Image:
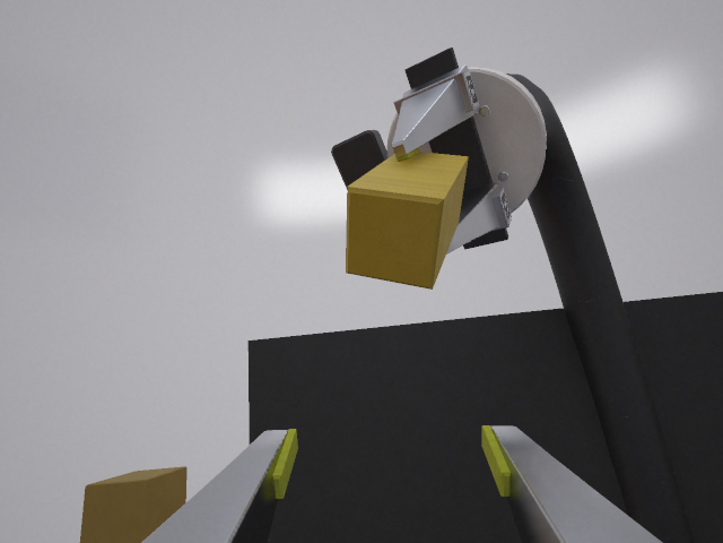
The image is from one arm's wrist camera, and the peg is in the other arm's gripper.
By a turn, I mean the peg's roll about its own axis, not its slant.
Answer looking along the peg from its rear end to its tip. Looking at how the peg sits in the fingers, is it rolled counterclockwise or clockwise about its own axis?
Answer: Counterclockwise
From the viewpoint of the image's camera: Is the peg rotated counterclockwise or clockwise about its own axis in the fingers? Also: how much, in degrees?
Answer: Clockwise, 25.3°
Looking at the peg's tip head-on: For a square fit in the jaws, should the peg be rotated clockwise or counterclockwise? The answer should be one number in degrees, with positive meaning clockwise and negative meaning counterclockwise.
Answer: -25.3
